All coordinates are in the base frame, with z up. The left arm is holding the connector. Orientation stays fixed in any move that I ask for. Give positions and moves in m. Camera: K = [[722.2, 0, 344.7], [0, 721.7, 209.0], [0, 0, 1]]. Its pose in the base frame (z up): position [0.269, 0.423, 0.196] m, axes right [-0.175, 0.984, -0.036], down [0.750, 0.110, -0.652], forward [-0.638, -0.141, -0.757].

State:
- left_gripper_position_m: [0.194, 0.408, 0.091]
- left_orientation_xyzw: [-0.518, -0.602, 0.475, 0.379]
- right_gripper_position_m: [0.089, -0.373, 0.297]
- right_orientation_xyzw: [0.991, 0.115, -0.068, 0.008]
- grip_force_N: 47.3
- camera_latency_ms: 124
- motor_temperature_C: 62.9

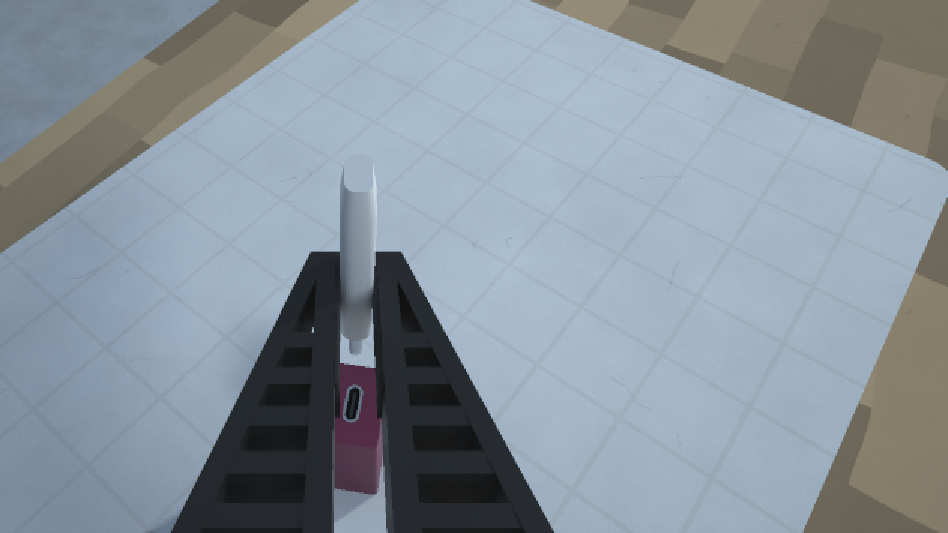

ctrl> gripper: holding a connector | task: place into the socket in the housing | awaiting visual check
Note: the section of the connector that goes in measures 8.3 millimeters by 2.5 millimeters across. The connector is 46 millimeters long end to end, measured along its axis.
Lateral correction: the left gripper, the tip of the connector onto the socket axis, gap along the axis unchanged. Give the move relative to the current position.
[-0.006, -0.003, 0.000]
